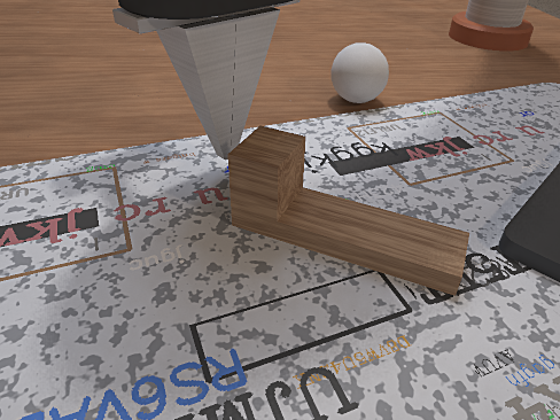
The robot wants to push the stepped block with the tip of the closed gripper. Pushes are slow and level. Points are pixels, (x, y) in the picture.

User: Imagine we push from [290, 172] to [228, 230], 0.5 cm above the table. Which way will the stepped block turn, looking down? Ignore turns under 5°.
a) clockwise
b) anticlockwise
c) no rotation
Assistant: b
